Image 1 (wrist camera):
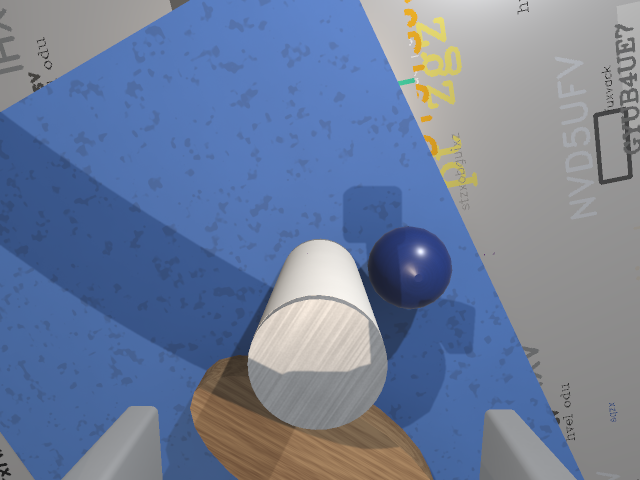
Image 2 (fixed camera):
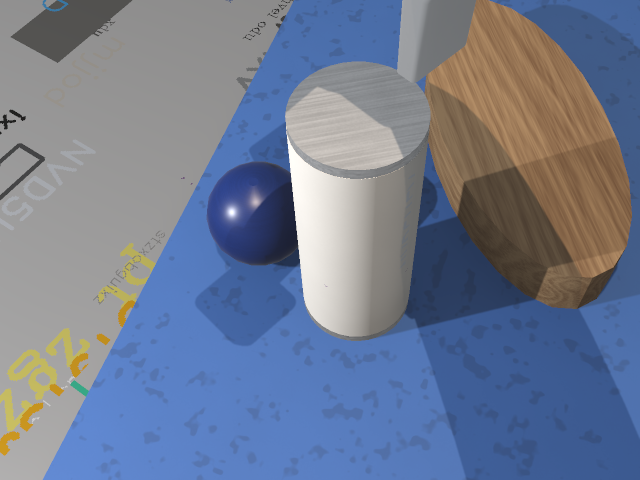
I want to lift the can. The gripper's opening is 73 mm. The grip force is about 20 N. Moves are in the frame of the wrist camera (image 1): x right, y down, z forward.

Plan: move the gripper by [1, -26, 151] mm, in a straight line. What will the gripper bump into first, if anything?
The can

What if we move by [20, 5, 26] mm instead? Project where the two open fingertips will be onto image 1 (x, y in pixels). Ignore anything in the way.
[263, 421] and [514, 423]

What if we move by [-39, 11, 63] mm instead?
[123, 394] and [312, 395]

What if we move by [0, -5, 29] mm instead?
[199, 384] and [442, 386]
